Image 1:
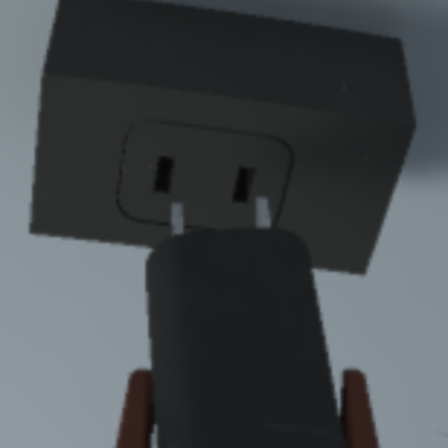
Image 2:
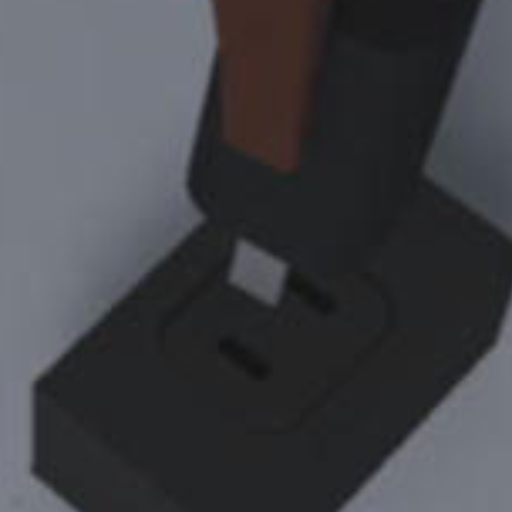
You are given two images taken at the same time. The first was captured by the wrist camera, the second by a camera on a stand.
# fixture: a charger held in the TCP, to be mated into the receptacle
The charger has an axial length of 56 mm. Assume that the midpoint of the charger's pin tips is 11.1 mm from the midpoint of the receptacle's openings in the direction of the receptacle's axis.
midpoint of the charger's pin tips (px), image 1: (219, 214)
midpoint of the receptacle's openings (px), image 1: (203, 179)
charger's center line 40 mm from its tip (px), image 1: (244, 424)
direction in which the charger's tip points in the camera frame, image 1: [-0.10, -0.80, 0.59]
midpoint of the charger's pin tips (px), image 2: (279, 255)
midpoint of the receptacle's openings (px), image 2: (277, 325)
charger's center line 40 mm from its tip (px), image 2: (339, 50)
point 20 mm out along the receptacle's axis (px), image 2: (291, 242)
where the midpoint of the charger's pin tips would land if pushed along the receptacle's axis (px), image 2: (271, 301)
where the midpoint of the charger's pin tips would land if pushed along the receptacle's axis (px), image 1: (220, 168)
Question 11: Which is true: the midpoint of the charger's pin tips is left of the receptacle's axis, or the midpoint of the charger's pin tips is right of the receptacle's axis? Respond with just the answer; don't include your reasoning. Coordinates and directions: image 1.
right
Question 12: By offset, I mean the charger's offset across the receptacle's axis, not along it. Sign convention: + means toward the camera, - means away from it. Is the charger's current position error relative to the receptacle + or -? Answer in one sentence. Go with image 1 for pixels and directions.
The error is +.
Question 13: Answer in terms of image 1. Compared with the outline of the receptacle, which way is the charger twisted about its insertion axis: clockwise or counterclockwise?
It's twisted counterclockwise.
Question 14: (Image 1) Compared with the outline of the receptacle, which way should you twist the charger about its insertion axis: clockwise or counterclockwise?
Twist it clockwise.
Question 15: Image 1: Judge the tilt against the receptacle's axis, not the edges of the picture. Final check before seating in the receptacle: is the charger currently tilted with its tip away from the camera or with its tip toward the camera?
It is tilted with its tip 2° toward the camera.
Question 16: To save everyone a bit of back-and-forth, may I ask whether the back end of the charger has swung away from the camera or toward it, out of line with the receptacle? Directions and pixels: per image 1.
Away
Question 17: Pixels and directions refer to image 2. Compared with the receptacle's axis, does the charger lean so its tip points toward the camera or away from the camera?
toward
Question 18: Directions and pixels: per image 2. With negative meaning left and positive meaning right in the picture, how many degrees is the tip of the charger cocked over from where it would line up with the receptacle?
-4°
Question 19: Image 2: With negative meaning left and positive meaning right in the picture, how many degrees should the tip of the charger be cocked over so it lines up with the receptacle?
4°
